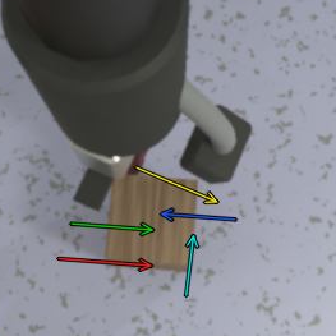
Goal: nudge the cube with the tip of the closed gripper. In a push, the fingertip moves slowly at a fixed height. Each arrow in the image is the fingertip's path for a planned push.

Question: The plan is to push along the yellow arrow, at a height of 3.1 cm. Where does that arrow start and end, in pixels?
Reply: From [136, 167] to [216, 201]

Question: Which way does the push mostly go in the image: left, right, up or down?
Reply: right

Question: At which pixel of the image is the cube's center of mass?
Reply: [153, 226]

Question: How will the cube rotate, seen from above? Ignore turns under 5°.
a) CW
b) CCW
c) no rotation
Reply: a
